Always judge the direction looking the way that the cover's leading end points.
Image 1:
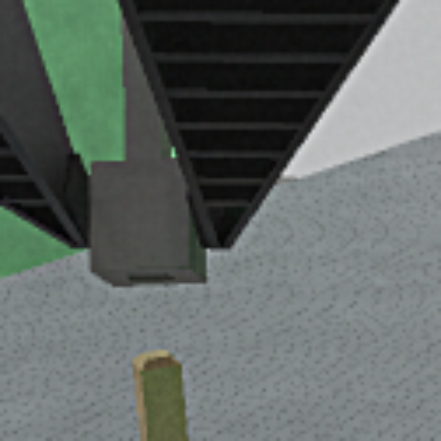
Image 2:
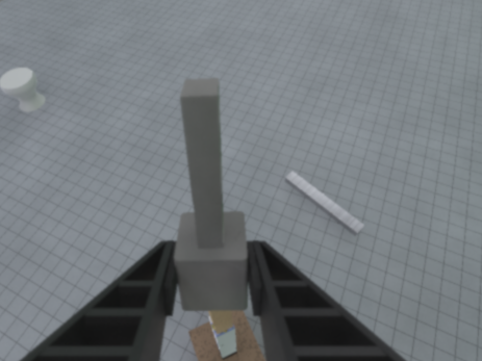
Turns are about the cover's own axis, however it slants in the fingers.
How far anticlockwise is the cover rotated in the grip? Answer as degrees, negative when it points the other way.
-2
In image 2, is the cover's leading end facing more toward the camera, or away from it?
Away
